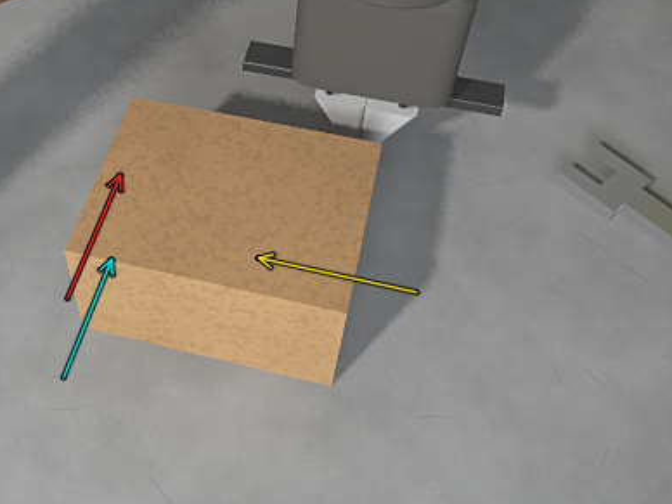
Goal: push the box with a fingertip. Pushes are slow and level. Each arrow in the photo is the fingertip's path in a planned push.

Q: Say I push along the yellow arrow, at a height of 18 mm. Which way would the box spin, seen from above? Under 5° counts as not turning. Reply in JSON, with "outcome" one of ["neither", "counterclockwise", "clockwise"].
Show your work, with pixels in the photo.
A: The push goes from (417, 292) to (258, 258).
In the photo, it goes mostly left.
The center of mass is at (229, 237). Projected to the push's height, it's at (229, 253).
The push's line passes through the center of mass.
Pushing left, through the center of mass, slides it with almost no turn.
Answer: {"outcome": "neither"}
